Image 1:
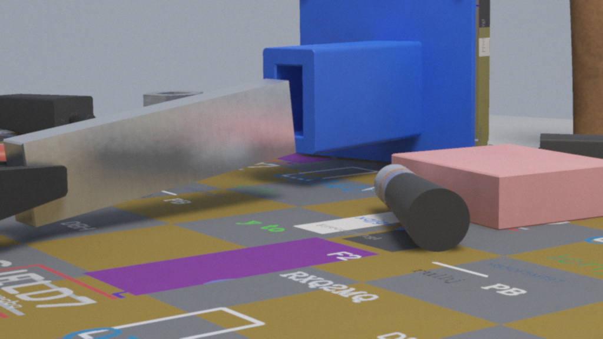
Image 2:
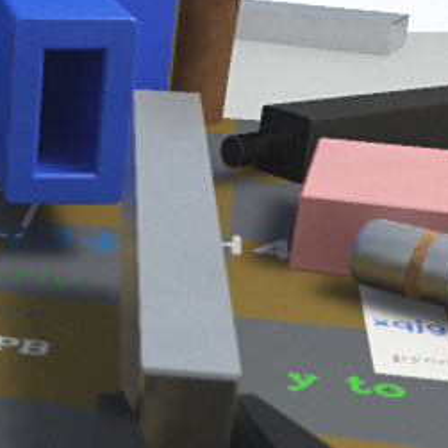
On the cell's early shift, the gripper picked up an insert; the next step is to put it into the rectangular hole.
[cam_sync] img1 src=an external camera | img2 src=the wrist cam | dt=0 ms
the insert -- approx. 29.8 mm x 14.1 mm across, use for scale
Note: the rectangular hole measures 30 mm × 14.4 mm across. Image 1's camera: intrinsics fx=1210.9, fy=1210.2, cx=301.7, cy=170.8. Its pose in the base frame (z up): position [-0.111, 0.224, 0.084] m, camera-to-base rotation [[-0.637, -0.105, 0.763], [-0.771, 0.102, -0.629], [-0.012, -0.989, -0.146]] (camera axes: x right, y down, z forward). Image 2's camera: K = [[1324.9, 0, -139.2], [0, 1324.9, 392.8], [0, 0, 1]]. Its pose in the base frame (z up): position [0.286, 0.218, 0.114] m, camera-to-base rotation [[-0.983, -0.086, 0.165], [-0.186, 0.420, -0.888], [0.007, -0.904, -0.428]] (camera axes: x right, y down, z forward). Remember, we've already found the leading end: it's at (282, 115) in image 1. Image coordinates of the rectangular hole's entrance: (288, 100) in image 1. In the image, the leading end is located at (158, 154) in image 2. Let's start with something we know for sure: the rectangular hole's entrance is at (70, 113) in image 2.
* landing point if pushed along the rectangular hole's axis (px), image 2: (137, 127)

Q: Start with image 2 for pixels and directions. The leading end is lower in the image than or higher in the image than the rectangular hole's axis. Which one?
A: lower

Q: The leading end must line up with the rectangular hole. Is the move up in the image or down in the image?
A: up
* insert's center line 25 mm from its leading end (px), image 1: (234, 127)
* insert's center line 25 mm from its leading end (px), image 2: (161, 199)
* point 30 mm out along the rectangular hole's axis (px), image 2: (90, 146)

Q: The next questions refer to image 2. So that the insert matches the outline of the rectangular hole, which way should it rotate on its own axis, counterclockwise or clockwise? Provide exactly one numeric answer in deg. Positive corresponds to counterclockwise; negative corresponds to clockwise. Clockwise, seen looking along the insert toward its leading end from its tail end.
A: 0.0

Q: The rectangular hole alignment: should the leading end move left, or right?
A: left

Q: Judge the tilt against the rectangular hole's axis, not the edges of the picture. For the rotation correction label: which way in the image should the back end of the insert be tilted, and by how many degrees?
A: Right, 9.7°

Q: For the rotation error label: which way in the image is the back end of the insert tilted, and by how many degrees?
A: Left, 9.7°
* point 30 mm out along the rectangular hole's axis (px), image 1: (241, 106)
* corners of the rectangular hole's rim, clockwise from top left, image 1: (275, 65), (301, 66), (302, 136), (276, 134)
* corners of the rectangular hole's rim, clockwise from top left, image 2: (44, 50), (105, 50), (94, 174), (36, 174)
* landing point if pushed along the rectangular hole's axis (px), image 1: (319, 110)

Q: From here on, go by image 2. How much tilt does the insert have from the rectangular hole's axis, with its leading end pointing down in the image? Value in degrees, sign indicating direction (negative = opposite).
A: -6.9
